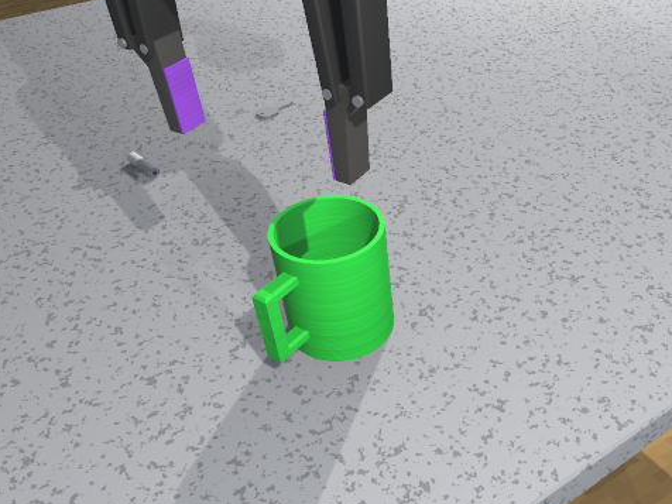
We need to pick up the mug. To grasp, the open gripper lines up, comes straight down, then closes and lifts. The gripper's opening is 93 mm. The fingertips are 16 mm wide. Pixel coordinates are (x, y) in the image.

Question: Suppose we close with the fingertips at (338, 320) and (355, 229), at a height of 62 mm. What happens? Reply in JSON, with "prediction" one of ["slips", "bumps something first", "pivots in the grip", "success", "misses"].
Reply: {"prediction": "bumps something first"}
